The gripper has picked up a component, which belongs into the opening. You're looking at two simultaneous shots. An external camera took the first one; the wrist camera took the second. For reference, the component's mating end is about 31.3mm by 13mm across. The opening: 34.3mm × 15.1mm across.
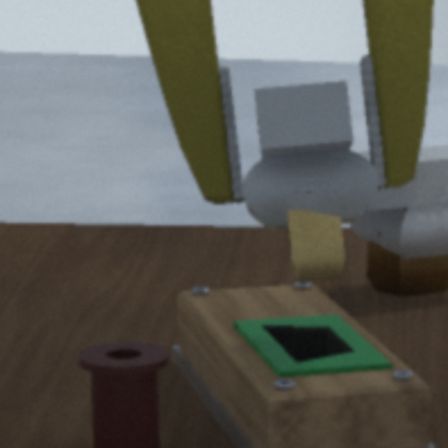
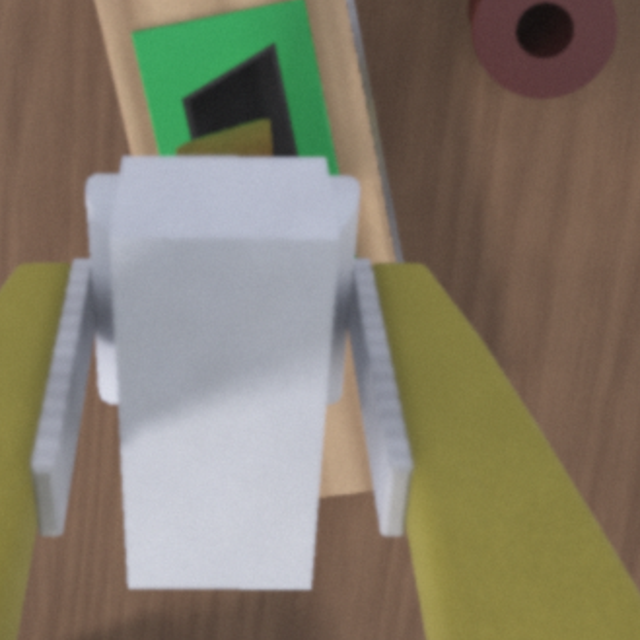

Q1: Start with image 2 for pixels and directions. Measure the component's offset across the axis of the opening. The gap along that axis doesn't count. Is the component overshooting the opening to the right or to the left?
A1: left
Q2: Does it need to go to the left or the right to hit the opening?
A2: right
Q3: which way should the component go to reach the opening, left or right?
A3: right
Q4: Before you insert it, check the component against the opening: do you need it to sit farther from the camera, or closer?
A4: Closer
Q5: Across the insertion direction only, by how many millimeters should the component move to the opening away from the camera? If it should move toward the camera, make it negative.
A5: -1 mm
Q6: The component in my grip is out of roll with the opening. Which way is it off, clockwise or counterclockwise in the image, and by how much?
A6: Clockwise, by 14°.
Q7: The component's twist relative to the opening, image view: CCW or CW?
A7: CW
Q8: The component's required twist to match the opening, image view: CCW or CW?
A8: CCW
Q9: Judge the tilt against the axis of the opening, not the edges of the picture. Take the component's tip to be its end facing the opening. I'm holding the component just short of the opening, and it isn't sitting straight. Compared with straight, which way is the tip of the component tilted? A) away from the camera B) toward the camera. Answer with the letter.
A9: B
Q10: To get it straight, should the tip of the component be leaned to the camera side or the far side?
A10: Lean it 14° to the far side.
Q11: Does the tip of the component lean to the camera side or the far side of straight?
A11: It leans to the camera side, by 14°.
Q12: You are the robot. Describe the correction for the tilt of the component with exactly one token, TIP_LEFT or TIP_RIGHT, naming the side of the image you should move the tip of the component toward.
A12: TIP_RIGHT
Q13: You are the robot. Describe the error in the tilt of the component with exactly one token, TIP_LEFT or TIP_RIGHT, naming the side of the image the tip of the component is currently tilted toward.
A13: TIP_LEFT
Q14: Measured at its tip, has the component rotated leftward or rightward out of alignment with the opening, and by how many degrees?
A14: Leftward, 10°
